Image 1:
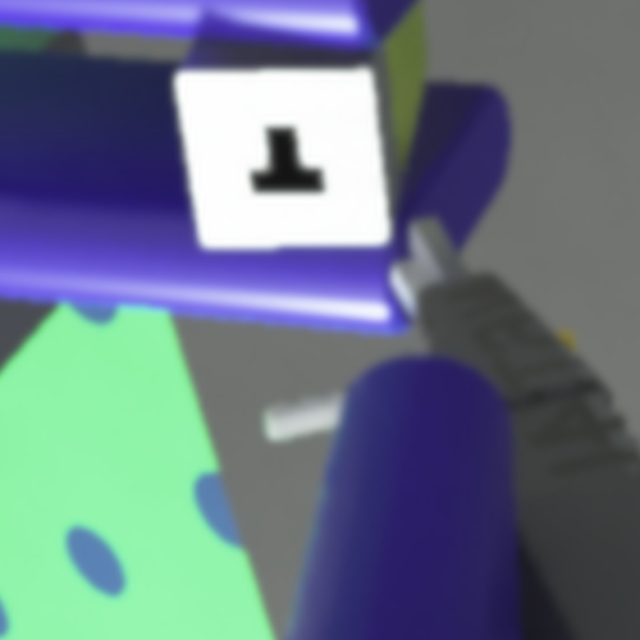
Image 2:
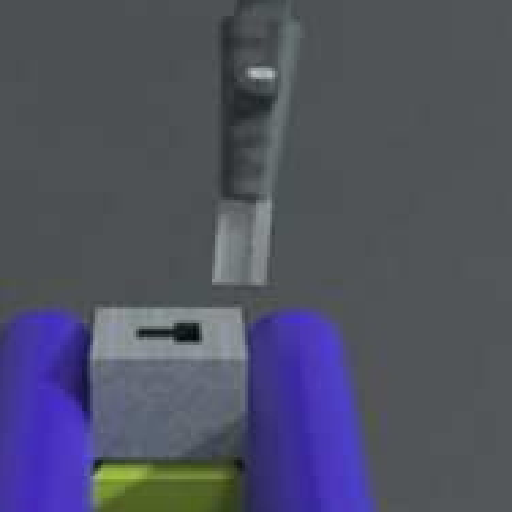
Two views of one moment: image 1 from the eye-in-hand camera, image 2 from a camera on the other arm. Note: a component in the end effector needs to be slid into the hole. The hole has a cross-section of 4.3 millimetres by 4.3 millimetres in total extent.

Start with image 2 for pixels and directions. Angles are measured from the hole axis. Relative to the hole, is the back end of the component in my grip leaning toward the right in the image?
Yes
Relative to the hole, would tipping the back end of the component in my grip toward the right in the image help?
No
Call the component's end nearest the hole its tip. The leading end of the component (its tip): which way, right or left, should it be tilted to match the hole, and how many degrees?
Right, 4°
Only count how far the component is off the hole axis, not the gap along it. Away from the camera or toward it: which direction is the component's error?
Away from the camera.
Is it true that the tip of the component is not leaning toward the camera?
No
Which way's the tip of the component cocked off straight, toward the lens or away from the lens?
Toward
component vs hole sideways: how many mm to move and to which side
4.9 mm, left
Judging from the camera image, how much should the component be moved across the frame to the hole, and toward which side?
4.9 mm toward the left
